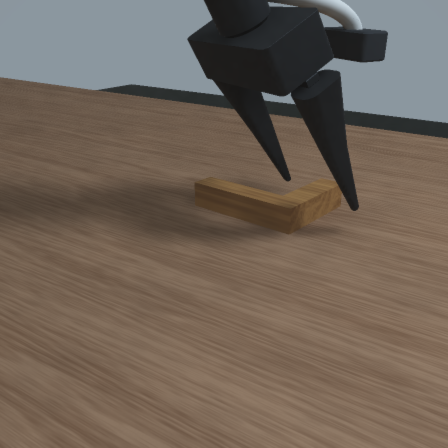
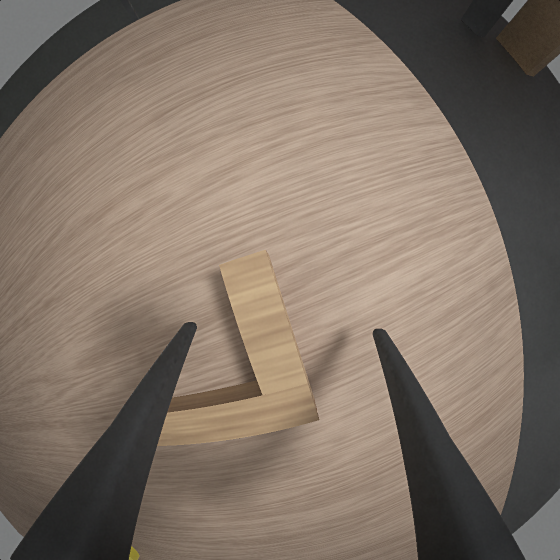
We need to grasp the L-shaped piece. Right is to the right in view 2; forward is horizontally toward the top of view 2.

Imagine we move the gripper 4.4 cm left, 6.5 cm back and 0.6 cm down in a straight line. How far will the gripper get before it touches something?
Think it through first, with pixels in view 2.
Path of the gripper's tip: [284, 331] to [207, 433]
Height above the table: 2.3 cm to 1.6 cm
After 4.6 cm, a finger hits the L-shaped piece at [317, 414].
Answer: About 4.6 cm
